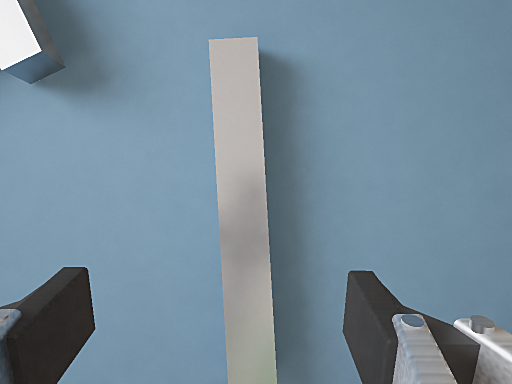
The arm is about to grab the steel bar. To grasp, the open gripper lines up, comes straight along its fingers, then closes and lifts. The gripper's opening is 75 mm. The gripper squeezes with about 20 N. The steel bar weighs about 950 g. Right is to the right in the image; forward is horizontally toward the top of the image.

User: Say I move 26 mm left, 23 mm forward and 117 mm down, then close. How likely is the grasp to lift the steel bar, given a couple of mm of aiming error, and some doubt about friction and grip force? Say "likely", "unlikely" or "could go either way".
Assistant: unlikely

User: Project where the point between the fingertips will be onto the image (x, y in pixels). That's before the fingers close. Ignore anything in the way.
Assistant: [198, 206]

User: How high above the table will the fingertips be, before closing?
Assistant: 12 mm
